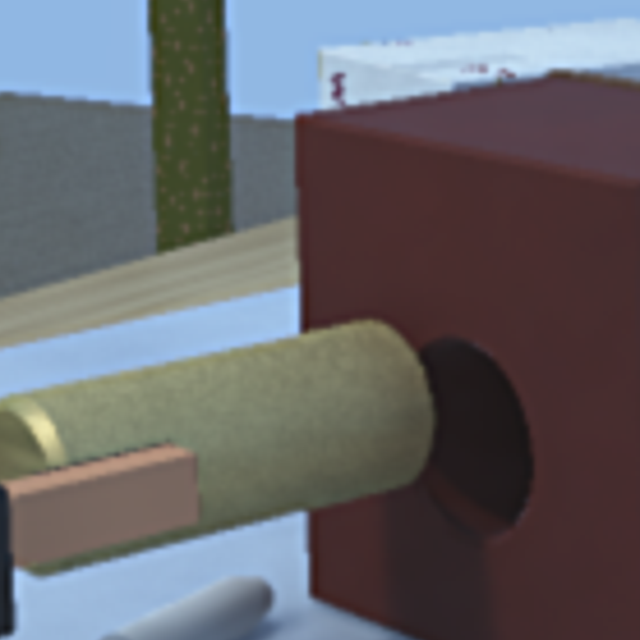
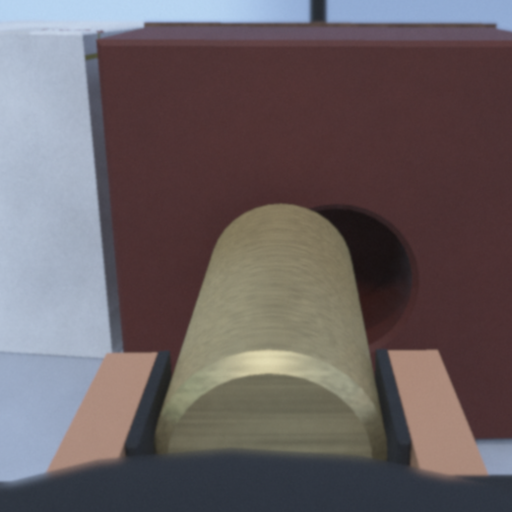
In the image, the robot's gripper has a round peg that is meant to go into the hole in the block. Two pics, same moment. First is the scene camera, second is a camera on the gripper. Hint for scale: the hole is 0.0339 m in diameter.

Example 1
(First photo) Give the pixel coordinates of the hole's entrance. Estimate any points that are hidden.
[463, 442]

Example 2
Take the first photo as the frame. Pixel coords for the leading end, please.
[389, 401]

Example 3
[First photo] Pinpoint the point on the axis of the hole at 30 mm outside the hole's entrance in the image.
[319, 478]

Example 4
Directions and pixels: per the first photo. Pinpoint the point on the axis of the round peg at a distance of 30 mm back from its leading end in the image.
[242, 436]

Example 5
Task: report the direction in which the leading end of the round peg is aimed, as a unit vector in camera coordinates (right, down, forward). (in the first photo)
[0.74, -0.11, 0.66]

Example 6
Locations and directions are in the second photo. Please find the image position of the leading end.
[281, 269]

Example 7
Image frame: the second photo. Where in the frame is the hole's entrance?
[335, 285]

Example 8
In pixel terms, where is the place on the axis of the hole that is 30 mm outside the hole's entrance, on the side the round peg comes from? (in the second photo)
[344, 342]

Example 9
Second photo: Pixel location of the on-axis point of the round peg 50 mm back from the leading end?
[275, 381]

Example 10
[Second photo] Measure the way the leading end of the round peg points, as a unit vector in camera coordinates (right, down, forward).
[-0.02, -0.34, 0.94]

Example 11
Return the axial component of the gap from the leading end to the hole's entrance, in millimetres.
7 mm

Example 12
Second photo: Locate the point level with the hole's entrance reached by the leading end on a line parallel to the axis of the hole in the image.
[281, 259]

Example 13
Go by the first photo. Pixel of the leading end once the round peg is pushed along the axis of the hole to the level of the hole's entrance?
[420, 394]

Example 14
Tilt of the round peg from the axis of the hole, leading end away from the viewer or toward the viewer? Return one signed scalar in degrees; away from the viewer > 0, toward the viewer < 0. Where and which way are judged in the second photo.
0

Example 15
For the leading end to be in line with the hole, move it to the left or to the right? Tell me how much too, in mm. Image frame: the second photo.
Right, 11 mm

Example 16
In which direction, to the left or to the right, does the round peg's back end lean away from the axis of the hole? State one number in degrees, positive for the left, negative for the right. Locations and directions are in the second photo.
0

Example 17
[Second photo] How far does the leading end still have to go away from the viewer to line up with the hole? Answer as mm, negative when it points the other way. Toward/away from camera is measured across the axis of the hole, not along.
+7

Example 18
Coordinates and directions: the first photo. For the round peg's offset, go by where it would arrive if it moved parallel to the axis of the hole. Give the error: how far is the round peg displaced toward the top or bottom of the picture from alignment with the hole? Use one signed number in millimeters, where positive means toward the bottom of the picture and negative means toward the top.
-10 mm
